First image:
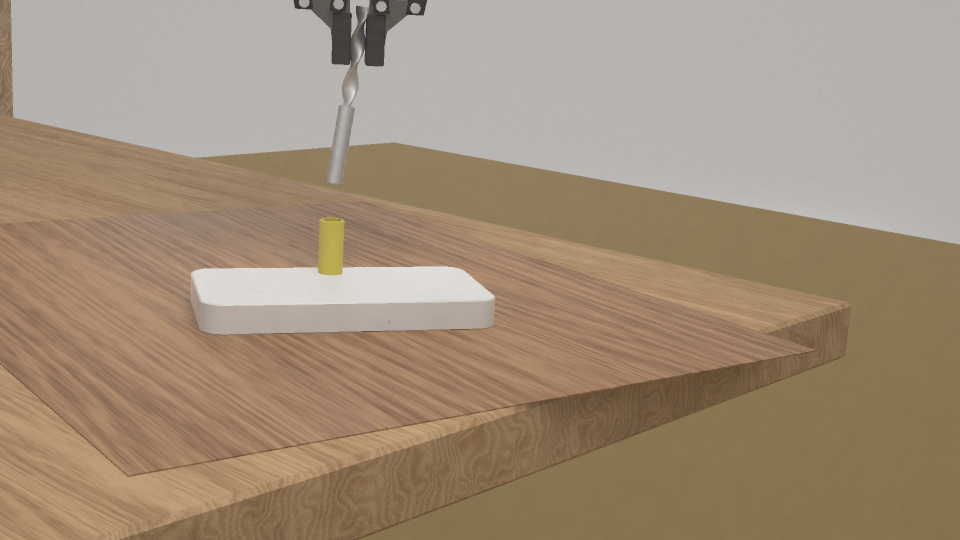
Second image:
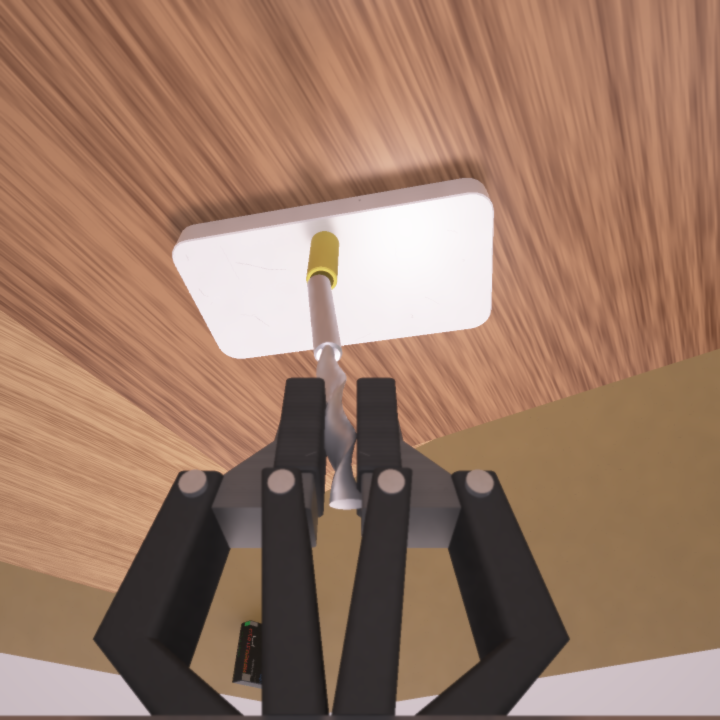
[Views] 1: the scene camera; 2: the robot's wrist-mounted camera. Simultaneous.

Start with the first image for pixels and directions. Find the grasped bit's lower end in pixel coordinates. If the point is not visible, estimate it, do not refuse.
[333, 184]

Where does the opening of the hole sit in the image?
[332, 219]

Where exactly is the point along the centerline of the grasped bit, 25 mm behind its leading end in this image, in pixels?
[343, 129]

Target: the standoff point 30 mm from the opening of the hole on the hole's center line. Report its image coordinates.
[334, 153]

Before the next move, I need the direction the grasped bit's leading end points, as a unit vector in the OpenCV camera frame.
[-0.18, 0.98, 0.11]

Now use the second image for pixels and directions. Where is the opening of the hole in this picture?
[321, 280]

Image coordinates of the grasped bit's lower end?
[318, 283]

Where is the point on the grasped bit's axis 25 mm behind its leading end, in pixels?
[325, 329]

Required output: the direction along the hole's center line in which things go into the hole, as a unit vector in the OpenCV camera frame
[0.00, -0.71, 0.70]

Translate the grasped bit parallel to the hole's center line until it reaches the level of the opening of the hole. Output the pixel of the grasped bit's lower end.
[321, 258]

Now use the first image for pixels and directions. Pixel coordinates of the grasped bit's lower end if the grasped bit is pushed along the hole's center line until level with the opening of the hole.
[332, 216]

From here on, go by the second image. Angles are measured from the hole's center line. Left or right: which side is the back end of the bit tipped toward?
Right

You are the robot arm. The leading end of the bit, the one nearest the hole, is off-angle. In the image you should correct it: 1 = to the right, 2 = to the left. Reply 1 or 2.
1

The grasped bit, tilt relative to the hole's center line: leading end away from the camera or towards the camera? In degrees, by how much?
6° away

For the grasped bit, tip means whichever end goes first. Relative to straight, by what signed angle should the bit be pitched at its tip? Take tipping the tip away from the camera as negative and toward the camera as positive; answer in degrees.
+6°

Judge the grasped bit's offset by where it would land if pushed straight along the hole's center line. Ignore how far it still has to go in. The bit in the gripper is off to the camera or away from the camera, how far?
To the camera, 9.2 mm.

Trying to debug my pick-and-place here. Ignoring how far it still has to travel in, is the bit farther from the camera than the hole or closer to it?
Closer

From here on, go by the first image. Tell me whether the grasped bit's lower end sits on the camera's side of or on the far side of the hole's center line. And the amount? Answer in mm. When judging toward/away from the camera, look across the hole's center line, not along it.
9.2 mm to the far side

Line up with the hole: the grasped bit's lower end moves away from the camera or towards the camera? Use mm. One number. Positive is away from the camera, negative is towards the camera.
-9.2

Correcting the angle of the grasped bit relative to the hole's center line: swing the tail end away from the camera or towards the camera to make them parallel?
Towards

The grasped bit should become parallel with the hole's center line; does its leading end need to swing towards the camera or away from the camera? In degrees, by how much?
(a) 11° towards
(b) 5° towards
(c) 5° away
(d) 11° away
c
